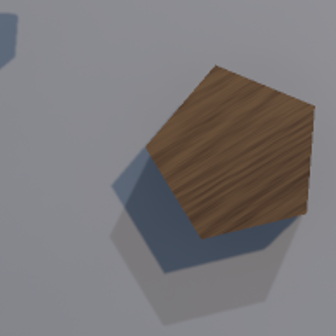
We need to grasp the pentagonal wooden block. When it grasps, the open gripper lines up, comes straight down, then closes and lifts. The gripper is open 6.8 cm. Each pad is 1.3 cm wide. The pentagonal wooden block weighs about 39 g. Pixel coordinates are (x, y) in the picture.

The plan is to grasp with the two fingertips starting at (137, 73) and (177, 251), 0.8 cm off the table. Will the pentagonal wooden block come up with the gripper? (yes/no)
no
